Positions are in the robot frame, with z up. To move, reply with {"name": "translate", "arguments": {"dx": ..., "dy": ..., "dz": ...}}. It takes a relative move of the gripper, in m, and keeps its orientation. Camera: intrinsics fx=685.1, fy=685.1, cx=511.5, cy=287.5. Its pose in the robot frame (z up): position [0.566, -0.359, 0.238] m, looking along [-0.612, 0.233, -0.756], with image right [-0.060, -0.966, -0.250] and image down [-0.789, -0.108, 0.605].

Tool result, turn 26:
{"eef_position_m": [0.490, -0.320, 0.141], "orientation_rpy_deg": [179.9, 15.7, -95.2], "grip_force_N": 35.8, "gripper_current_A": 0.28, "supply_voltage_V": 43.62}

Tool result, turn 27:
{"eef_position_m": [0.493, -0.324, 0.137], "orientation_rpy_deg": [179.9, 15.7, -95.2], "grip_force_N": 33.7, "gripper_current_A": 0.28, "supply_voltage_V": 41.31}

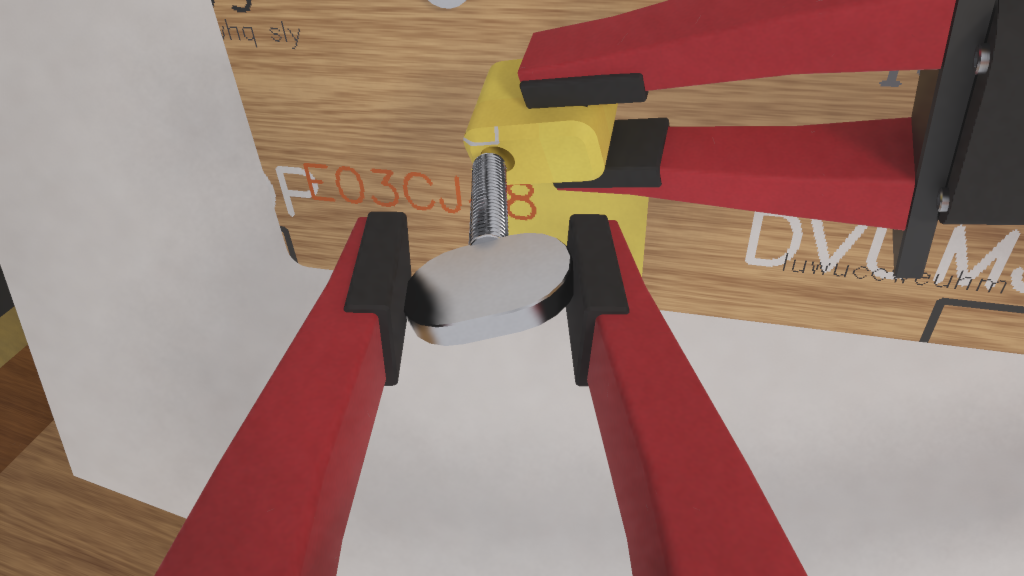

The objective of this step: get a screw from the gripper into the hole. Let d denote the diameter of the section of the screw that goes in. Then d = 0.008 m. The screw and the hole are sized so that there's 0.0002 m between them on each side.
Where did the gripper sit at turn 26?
[0.490, -0.320, 0.141]
